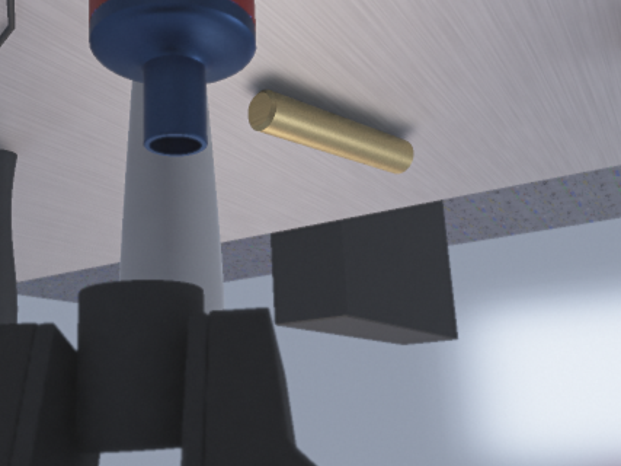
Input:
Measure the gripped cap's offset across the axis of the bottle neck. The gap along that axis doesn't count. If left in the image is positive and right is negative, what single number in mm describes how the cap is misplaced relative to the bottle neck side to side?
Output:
+5 mm
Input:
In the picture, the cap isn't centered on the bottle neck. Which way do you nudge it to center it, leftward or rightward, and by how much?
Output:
Rightward, 5 mm
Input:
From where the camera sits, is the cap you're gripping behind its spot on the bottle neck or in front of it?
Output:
In front
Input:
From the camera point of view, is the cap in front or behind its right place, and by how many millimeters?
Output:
In front, 17 mm
